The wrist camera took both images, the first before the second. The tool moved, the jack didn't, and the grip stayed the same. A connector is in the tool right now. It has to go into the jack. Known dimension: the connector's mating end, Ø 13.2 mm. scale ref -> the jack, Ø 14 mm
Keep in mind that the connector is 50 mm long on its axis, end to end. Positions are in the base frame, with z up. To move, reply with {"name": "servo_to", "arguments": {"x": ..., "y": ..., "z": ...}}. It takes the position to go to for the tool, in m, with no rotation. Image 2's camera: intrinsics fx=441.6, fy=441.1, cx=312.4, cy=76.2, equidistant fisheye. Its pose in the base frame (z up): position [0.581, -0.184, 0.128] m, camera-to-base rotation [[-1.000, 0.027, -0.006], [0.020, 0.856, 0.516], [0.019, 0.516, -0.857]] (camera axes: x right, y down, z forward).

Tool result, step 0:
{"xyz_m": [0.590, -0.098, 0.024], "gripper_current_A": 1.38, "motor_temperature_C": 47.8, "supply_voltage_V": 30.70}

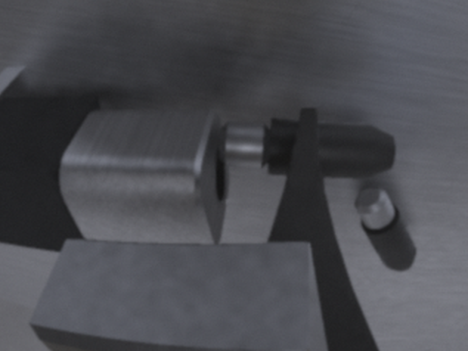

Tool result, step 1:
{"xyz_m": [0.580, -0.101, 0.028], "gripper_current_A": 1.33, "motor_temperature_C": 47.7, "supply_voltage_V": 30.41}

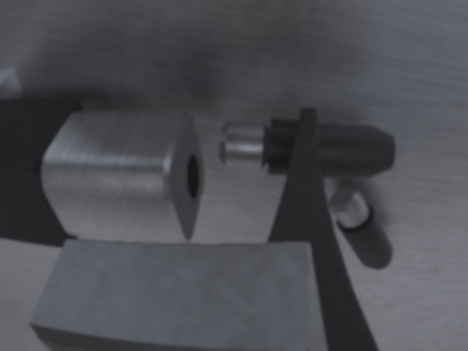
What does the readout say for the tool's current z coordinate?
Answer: 0.028 m
